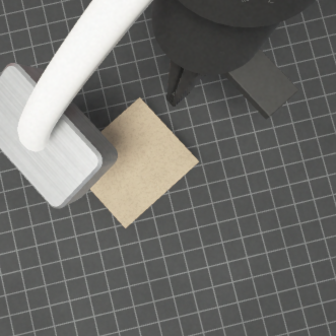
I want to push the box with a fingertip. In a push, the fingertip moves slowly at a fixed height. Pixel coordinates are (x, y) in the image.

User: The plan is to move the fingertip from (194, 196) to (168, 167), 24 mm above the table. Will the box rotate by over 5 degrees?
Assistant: Yes.
